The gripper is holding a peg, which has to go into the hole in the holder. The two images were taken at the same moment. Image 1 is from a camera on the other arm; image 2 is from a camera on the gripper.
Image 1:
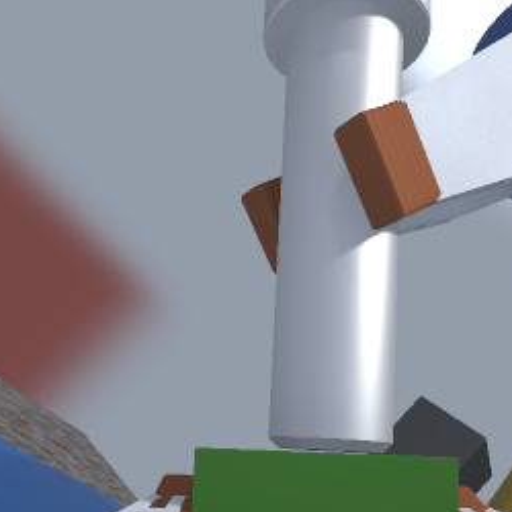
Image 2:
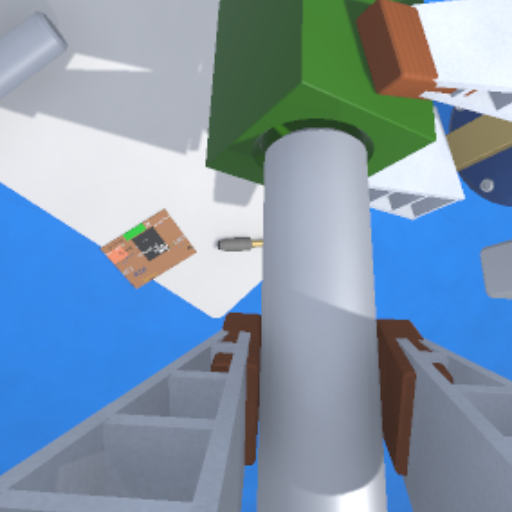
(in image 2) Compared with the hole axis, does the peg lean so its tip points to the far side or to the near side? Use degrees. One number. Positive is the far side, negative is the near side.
+0.5

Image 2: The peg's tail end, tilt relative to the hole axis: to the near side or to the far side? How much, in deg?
near side, 0.5°

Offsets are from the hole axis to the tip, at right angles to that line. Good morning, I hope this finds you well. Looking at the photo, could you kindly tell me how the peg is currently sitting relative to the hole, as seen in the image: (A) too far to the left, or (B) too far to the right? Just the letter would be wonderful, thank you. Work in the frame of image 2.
B

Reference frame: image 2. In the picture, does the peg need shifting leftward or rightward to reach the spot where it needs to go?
It needs shifting leftward.

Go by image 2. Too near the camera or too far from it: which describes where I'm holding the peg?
Too near the camera.

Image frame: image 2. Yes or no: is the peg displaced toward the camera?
Yes
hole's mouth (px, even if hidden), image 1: (317,454)
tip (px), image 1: (329,450)
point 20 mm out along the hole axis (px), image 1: (319,356)
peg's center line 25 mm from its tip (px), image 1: (333,329)
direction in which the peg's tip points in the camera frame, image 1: [-0.06, 0.99, -0.11]
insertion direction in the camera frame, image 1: [-0.04, 0.99, -0.12]
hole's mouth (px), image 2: (311,153)
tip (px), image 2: (314,151)
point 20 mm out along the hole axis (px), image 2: (311,225)
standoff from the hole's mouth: 1 mm
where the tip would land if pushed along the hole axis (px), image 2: (314,148)
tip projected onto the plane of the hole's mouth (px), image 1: (329,454)

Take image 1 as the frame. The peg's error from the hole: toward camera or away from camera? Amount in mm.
Away from camera, 1 mm.

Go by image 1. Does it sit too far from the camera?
Yes.
